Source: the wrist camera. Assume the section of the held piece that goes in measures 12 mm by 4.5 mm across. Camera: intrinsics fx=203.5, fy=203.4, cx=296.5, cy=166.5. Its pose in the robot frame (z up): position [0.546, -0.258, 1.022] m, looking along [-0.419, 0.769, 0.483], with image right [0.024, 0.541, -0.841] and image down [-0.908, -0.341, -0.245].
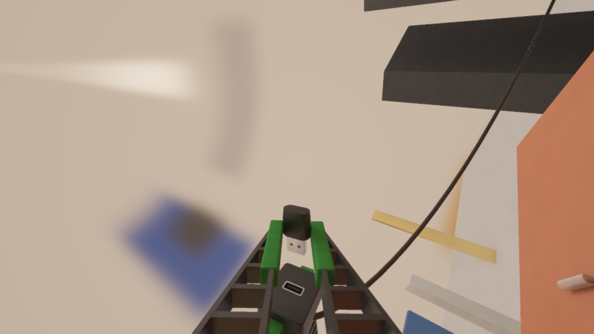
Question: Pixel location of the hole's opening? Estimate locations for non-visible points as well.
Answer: [293, 288]
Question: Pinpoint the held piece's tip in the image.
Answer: [296, 251]
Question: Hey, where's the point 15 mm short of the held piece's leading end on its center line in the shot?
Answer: [296, 230]
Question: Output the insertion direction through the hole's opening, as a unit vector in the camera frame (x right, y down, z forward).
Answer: [-0.04, 0.96, 0.27]
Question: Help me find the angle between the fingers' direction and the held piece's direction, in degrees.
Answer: 89.5
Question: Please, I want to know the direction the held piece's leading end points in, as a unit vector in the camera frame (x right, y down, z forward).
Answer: [0.01, 0.96, 0.28]
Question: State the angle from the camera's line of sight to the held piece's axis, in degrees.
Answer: 51.2
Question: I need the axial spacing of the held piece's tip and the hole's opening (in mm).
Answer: 27.1
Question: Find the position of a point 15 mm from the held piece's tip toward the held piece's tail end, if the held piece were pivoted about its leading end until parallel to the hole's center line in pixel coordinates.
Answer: [297, 230]
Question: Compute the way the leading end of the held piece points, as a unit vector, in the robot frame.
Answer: [-0.99, -0.11, -0.10]
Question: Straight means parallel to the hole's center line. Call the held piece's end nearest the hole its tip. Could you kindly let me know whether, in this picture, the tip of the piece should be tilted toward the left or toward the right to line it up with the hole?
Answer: The tip should be tilted toward the left.
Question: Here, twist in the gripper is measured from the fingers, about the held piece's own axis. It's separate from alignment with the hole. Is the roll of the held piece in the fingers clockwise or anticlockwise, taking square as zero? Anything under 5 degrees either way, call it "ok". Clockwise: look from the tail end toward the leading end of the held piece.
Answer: clockwise
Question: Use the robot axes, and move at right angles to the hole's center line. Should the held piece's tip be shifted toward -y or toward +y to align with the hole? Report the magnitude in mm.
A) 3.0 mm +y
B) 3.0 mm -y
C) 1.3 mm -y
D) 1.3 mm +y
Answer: B
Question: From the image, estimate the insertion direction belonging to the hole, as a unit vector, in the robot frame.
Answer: [-0.99, -0.14, -0.07]
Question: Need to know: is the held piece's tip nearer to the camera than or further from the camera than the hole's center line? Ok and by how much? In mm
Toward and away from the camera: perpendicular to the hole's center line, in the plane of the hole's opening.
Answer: 2.8 mm further
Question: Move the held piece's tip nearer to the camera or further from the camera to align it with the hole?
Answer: nearer
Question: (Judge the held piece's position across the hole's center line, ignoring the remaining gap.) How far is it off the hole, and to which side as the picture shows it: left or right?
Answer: 1.3 mm to the right
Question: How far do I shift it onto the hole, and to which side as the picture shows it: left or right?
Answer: 1.3 mm to the left
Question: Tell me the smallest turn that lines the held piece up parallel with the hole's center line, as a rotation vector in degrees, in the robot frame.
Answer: [0, 2, 2]
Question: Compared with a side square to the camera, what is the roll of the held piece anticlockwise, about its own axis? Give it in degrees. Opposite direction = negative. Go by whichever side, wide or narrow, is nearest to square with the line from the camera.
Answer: -25.5
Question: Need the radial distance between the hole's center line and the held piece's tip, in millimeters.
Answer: 3.1
